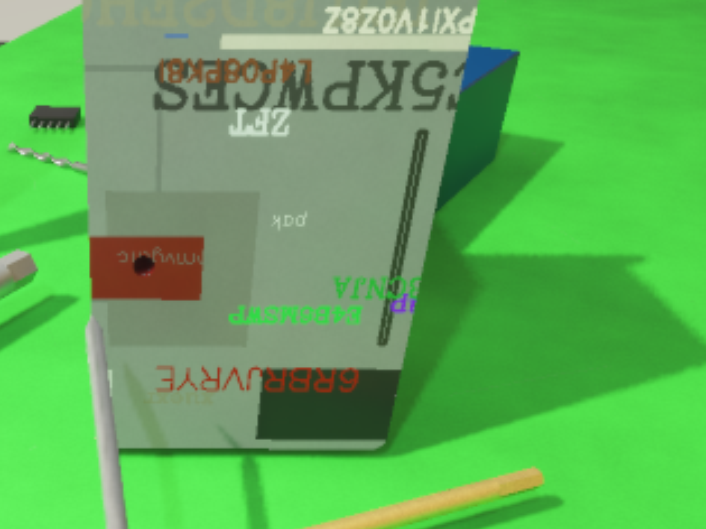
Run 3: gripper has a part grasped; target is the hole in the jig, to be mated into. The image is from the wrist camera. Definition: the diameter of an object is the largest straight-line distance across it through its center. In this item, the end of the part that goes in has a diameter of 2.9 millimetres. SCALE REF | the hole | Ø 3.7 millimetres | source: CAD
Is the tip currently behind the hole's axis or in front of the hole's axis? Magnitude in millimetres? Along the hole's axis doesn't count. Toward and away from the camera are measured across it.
4.2 mm behind
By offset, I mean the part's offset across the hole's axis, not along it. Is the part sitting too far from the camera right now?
Yes
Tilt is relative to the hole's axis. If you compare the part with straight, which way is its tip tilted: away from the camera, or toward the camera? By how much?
Toward the camera, 7 degrees
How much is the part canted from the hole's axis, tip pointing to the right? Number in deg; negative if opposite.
-7
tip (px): [91, 316]
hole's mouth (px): [143, 266]
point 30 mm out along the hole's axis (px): [143, 349]
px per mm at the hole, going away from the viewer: 5.6
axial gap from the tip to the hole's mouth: 11.6 mm
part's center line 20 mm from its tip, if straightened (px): [85, 377]
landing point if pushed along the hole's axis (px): [95, 286]
